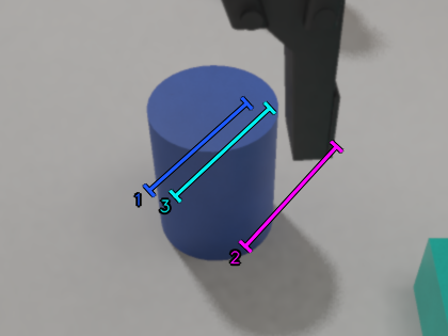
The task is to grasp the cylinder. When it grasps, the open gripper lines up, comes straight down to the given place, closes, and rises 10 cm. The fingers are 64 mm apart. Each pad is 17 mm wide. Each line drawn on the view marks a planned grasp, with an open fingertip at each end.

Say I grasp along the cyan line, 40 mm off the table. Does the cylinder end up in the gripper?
Yes
